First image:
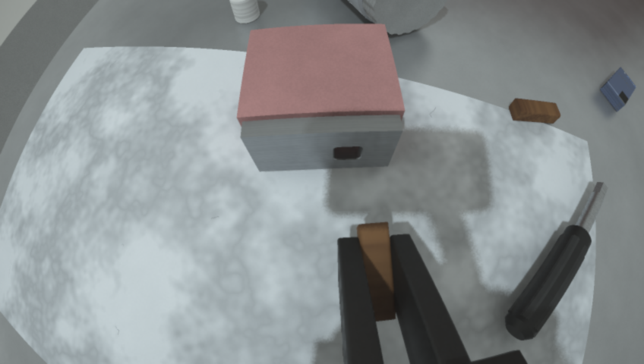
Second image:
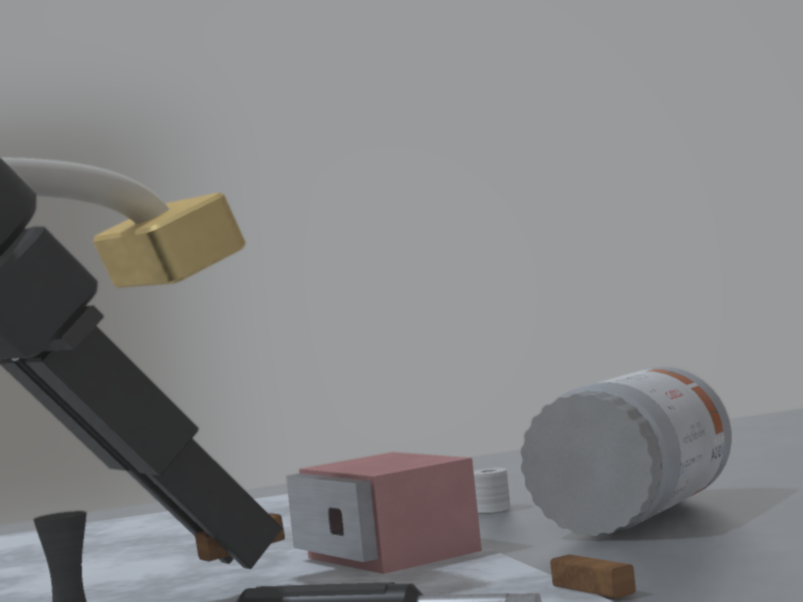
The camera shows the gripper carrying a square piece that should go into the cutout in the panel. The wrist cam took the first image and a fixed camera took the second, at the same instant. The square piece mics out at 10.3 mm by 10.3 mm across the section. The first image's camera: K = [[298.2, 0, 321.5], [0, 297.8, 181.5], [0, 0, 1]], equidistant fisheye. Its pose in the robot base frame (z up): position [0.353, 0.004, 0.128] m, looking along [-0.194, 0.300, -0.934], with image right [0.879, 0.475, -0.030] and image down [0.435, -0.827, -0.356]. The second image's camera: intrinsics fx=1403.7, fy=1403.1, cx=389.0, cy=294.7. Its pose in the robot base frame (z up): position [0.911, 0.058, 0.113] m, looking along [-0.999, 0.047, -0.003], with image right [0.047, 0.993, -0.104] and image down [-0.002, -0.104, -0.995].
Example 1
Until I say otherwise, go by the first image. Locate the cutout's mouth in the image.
[347, 153]
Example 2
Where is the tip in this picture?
[371, 225]
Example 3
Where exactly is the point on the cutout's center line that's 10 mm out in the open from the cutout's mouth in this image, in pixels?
[349, 176]
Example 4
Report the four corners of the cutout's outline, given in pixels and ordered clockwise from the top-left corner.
[333, 147], [362, 146], [360, 158], [333, 159]
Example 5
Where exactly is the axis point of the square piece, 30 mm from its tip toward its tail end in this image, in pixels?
[378, 309]
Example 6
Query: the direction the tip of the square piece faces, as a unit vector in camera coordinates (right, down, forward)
[-0.06, -0.95, 0.30]
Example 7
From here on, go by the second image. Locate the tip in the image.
[277, 526]
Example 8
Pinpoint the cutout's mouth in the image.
[335, 522]
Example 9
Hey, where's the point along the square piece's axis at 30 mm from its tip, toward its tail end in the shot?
[209, 545]
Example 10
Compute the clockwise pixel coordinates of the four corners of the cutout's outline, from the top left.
[327, 507], [341, 509], [344, 536], [330, 534]
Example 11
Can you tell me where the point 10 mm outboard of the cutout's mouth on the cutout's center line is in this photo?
[314, 526]
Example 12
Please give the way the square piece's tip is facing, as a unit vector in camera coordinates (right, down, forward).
[0.81, -0.15, 0.56]
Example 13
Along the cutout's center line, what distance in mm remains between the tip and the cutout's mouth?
30.5 mm
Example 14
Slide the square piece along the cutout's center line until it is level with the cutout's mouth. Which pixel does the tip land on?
[342, 513]
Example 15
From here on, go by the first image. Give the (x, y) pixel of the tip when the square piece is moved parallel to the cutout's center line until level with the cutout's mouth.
[365, 148]
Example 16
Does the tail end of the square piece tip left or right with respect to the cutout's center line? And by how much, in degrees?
right, 1.0 deg
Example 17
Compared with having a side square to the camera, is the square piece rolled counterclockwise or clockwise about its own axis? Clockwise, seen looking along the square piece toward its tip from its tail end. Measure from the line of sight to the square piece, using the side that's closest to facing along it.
clockwise
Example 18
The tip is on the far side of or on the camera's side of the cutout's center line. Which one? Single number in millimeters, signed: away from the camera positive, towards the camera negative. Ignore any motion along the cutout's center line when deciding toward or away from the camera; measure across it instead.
-3.4
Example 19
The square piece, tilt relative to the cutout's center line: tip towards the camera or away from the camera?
towards
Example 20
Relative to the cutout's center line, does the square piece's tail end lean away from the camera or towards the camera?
away
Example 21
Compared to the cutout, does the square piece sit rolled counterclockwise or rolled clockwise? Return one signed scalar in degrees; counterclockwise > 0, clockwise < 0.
0.0
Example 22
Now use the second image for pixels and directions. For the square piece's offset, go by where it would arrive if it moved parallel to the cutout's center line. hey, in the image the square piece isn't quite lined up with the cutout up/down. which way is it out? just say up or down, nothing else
up
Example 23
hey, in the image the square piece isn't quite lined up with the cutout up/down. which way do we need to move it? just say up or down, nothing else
down
